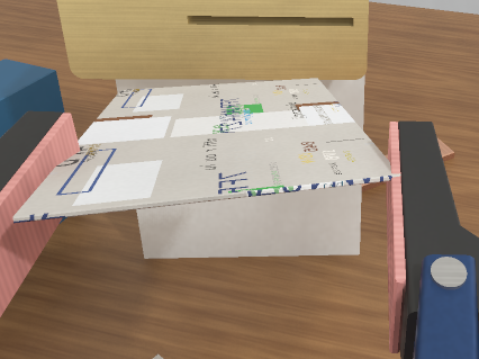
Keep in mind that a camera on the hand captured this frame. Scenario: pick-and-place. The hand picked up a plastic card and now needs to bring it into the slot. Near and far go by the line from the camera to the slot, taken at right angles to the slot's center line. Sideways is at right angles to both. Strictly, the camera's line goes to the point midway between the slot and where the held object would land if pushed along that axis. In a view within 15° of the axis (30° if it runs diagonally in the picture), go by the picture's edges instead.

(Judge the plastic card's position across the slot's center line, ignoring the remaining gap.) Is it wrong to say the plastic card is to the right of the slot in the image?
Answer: Yes
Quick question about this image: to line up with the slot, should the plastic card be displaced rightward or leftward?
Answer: It should be displaced rightward.
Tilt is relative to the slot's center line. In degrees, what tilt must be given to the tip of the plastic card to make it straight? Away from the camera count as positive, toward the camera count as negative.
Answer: -21°
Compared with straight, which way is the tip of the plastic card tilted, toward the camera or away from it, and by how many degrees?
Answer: Away from the camera, 21°
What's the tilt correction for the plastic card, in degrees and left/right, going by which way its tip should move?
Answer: 5° right
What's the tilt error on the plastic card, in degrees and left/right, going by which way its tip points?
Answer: 5° left
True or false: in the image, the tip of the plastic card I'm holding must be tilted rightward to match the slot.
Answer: True
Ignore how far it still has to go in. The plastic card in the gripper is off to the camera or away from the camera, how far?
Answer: Away from the camera, 7 mm.
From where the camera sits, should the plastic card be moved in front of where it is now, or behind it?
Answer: in front
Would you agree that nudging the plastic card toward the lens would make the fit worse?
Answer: No
